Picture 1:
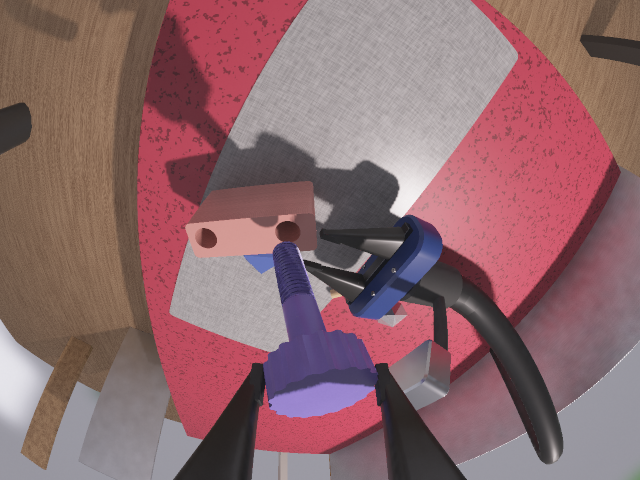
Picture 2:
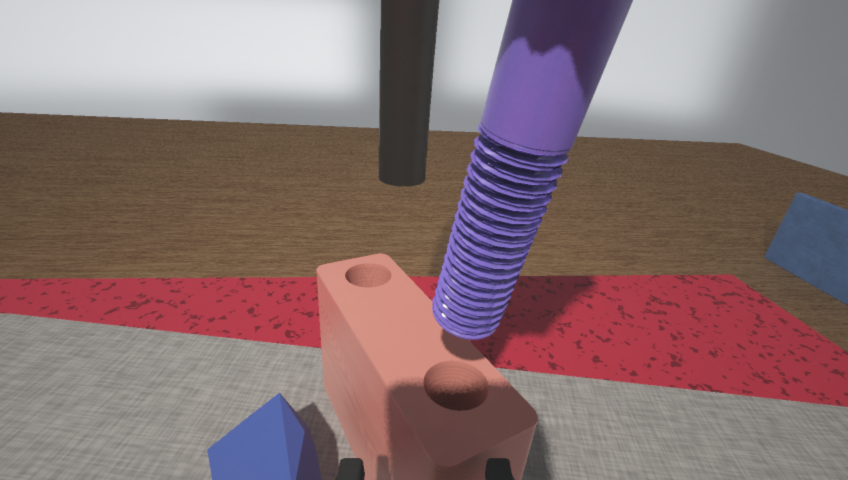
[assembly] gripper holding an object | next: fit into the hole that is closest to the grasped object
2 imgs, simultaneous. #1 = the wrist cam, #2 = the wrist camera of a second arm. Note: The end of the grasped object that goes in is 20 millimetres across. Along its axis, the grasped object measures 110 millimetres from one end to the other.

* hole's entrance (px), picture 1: [287, 232]
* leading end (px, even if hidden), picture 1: [285, 252]
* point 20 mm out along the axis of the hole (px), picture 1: [286, 246]
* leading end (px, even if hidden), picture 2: [464, 314]
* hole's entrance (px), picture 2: [456, 383]
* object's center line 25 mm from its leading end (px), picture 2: [488, 244]
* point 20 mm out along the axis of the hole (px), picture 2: [462, 333]
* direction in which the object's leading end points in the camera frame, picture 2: [-0.17, 0.79, 0.59]
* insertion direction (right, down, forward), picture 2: [-0.06, 0.89, 0.45]
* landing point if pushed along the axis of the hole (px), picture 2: [455, 384]
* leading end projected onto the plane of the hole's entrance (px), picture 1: [287, 232]
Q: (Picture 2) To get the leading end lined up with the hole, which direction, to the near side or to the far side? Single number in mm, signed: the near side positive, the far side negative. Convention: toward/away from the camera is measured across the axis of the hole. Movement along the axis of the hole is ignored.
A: 0
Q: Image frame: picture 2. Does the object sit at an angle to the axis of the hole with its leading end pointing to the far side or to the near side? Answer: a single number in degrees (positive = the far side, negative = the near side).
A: 8.4
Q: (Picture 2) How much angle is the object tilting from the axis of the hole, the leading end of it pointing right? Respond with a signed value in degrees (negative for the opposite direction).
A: -7.9
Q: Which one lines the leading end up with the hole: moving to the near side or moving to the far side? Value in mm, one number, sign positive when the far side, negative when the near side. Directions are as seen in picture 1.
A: 0
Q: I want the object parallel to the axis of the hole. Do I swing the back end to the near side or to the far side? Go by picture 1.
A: far side
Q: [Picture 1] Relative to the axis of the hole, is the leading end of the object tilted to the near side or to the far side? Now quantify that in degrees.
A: 3.3° to the far side
